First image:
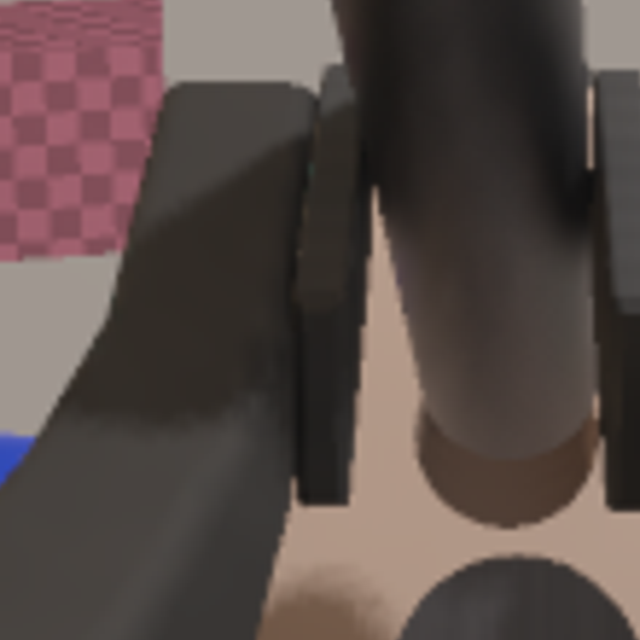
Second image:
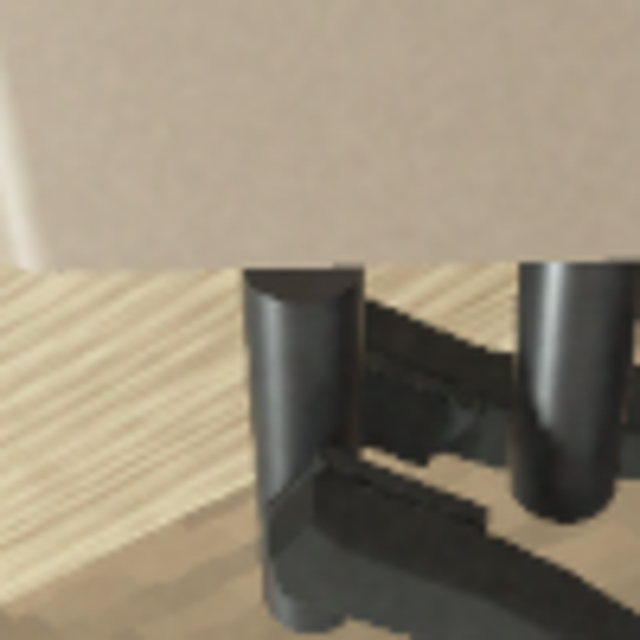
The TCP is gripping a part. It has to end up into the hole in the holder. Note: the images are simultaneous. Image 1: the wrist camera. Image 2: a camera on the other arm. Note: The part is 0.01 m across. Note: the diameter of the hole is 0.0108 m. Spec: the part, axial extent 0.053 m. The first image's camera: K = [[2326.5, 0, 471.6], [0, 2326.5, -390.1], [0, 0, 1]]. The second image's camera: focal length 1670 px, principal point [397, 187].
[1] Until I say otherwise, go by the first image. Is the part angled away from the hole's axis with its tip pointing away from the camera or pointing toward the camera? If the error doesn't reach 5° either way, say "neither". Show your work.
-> Tip at [510, 366]
30 mm back along its center line: [475, 123]
If it were straight, that would be at [520, 146]
The difference has a component of 21.5 px away from the camera
At about 21.49 px/mm, that's 21.5 / 21.49 = 1.0 mm
Its back end leans asin(1.0 / 30) = 2° that way, so its tip points toward the camera
Final answer: neither
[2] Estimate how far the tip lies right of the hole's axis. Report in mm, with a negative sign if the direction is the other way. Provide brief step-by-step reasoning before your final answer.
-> Tip at [510, 366], hole at [506, 432]
Gap along the axis ≈ 12.1 mm
Pushed straight in, it lands at [506, 432]
Its miss has a component of 0.4 px right
Scale that way ≈ 17.12 px/mm
Offset = 0.4 / 17.12 = 0.0 mm
Final answer: 0.0
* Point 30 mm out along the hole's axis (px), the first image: [515, 246]
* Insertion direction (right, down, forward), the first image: [0.00, 0.58, 0.81]
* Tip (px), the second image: [302, 254]
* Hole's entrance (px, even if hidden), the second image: [292, 140]
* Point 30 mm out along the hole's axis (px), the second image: [313, 398]
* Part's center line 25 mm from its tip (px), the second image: [307, 433]
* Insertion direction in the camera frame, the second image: [-0.01, -0.72, -0.70]
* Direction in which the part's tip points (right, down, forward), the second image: [0.02, -0.67, -0.74]
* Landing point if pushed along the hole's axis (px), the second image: [293, 140]
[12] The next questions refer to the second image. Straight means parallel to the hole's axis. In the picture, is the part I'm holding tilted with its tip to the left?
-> No
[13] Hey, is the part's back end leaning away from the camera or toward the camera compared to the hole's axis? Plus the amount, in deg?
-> Away, 4°
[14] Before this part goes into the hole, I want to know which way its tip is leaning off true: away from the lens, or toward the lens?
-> Toward the lens
